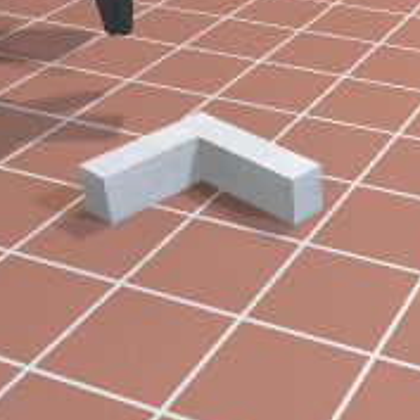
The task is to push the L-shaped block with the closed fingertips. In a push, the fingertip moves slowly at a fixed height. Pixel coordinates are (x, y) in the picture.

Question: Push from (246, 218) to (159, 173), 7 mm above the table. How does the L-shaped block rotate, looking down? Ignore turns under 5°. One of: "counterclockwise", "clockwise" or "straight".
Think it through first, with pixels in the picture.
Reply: In the picture, it goes mostly left.
The center of mass is at (205, 168). Projected to the push's height, it's at (206, 177).
The push's line passes below the center of mass.
Pushing left, below the center of mass, turns it clockwise.
Answer: clockwise
